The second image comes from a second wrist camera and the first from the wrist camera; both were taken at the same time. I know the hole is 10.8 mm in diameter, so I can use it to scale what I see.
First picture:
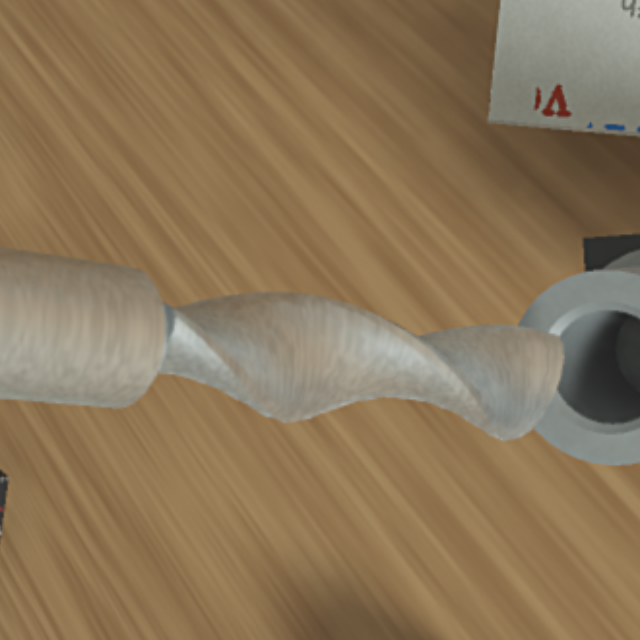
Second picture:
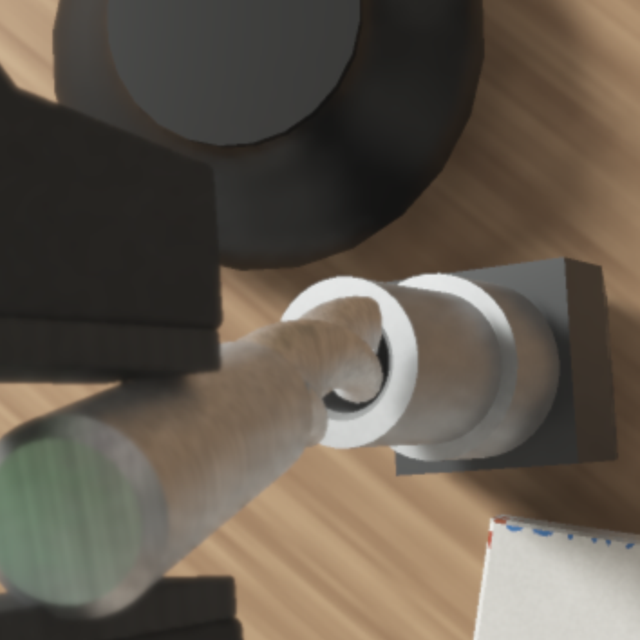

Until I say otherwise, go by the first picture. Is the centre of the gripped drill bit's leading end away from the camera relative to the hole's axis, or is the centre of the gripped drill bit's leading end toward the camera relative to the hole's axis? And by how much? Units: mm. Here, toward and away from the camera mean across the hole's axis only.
Away, 5.0 mm
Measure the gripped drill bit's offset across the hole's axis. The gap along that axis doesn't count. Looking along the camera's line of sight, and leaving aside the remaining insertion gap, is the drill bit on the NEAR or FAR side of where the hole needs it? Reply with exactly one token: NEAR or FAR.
FAR
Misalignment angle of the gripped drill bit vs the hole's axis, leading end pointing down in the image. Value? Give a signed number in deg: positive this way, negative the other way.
14
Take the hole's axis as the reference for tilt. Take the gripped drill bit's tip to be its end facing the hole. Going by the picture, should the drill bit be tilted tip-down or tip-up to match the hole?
tip-up
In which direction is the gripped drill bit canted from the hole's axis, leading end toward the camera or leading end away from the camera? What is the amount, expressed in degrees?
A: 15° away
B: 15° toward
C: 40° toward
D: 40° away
B
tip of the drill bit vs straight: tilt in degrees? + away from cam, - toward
-15°
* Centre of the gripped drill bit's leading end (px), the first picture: [533, 386]
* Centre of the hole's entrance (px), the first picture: [606, 367]
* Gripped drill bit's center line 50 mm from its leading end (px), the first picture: [88, 333]
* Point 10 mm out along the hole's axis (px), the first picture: [570, 377]
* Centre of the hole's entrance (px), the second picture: [342, 363]
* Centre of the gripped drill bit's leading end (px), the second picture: [354, 345]
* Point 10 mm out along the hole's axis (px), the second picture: [293, 360]
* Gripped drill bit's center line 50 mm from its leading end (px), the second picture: [231, 419]
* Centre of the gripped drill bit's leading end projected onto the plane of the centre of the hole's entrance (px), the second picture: [380, 347]
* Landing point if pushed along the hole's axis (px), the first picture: [554, 380]
